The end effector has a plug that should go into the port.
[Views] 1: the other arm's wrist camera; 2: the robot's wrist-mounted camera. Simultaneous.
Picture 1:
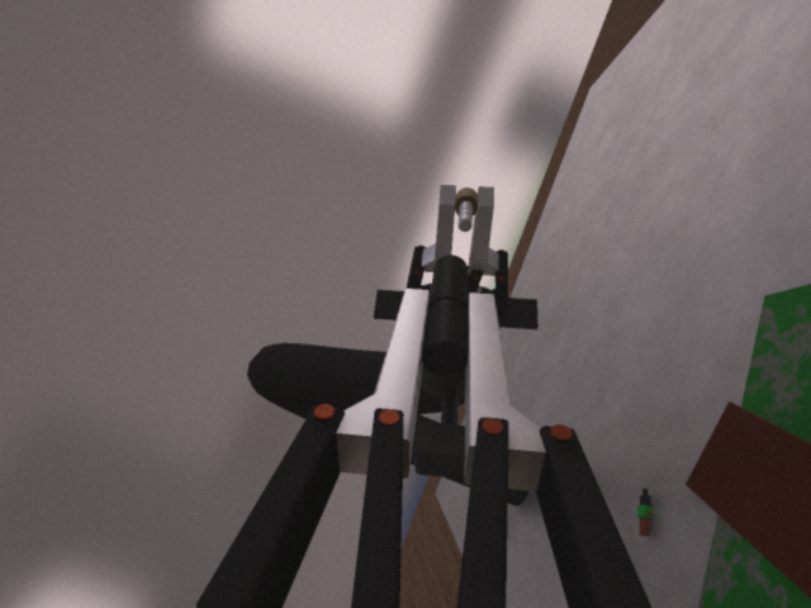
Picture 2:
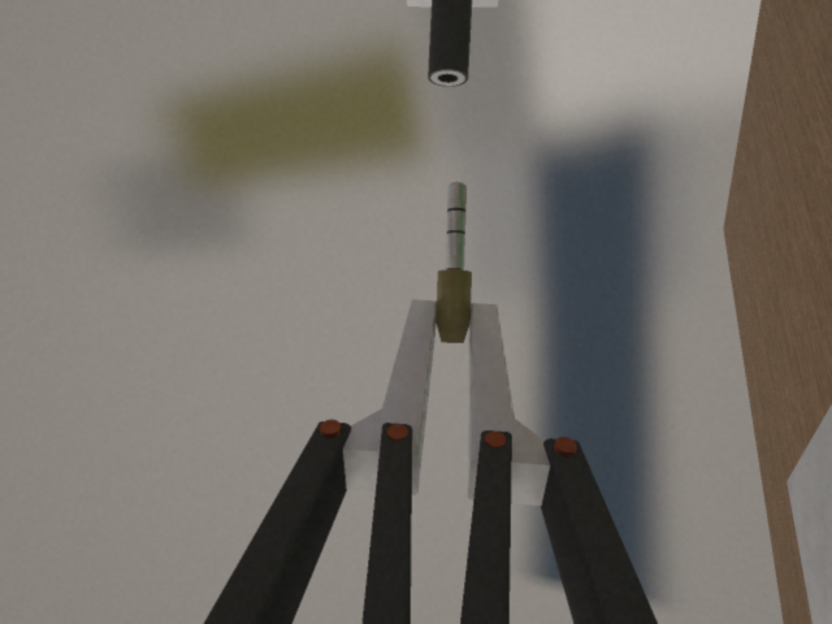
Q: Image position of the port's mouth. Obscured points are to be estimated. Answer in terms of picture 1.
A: (450, 270)

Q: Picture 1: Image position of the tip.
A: (464, 225)

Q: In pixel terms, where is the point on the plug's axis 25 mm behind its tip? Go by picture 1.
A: (466, 209)

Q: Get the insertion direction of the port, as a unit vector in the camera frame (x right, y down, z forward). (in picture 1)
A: [-0.11, 0.53, -0.84]

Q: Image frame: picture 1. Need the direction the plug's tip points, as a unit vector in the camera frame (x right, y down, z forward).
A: [-0.13, 0.45, -0.88]

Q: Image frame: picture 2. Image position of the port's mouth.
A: (447, 78)

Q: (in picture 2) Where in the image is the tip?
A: (457, 183)

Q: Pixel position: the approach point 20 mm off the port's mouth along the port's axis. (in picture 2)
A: (444, 140)

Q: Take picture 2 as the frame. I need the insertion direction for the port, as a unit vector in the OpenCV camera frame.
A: [0.05, -1.00, -0.03]

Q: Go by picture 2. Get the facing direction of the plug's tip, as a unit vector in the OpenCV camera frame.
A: [0.04, -1.00, 0.05]

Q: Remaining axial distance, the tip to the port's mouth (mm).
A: 33.0 mm

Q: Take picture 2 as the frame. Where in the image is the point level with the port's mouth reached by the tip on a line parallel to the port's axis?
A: (462, 84)

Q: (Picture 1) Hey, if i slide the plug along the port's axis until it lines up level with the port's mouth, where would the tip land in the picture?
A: (464, 259)

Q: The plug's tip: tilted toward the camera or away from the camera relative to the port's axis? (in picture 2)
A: away

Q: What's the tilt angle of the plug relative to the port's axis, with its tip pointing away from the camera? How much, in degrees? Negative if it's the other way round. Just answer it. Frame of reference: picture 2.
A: 4.9

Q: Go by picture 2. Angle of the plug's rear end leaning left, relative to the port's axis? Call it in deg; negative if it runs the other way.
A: -1.0

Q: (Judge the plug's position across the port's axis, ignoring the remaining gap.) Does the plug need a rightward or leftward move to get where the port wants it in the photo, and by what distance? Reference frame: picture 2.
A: Leftward, 5.0 mm

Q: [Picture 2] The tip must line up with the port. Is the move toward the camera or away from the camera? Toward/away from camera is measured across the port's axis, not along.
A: toward
